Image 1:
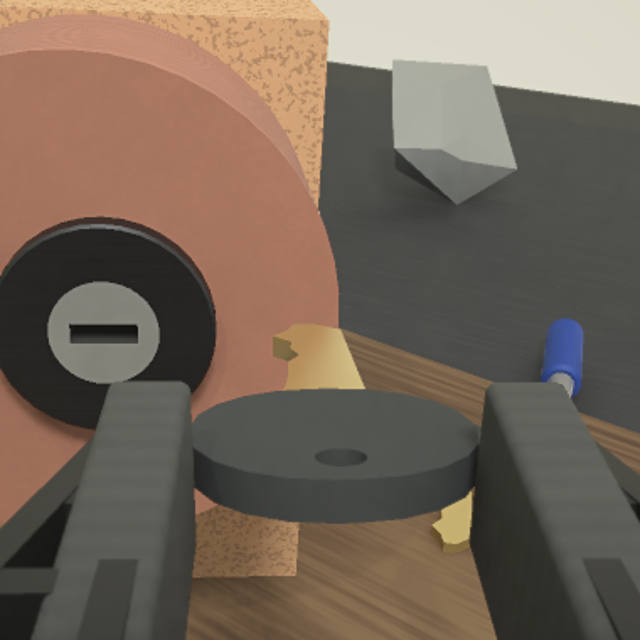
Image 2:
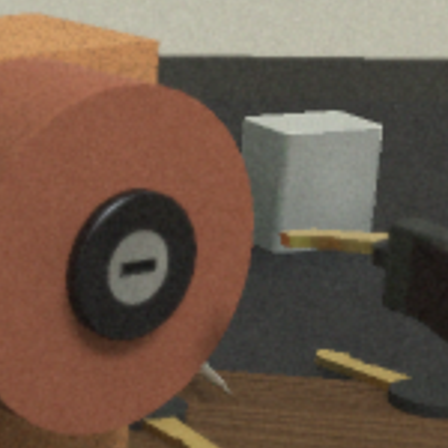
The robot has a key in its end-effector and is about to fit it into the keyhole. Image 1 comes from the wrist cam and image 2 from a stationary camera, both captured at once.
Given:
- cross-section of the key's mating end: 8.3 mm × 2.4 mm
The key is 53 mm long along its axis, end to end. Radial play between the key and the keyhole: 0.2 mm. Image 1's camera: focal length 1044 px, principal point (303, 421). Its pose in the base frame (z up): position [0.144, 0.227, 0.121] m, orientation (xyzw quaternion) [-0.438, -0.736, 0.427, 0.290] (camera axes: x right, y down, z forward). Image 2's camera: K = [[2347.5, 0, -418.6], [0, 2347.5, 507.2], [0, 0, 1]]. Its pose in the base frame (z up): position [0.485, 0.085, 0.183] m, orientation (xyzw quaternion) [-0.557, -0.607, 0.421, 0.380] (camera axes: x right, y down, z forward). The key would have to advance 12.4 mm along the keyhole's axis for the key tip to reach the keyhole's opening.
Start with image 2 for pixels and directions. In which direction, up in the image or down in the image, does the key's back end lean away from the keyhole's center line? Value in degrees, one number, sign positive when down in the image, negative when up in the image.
-9

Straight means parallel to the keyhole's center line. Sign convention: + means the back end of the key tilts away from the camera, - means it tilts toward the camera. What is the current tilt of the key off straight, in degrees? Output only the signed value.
-6

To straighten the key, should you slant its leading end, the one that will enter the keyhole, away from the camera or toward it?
toward

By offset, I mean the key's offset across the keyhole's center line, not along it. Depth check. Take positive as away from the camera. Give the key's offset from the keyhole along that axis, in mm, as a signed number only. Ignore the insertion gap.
+21.0

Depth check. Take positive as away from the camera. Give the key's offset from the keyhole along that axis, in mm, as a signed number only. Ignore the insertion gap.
+21.0

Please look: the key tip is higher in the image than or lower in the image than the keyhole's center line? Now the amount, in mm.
13.9 mm higher
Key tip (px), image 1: (303, 334)
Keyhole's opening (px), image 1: (103, 333)
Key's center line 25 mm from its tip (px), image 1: (318, 392)
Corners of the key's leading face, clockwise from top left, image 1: (293, 324), (313, 324), (313, 343), (293, 343)
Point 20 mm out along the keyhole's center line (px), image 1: (92, 403)
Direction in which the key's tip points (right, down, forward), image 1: [-0.06, -0.31, 0.95]
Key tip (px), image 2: (285, 237)
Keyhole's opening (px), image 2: (138, 267)
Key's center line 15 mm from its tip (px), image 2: (340, 241)
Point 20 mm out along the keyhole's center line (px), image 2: (209, 292)
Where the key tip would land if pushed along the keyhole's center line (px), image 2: (240, 223)
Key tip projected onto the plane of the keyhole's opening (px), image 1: (293, 296)

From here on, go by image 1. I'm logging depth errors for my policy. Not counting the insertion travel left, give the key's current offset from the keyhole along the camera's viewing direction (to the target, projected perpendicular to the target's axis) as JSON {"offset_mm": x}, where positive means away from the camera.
{"offset_mm": -4.7}

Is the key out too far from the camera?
No

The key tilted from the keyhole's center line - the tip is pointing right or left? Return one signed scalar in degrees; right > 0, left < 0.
2

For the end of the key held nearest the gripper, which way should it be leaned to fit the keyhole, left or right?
right
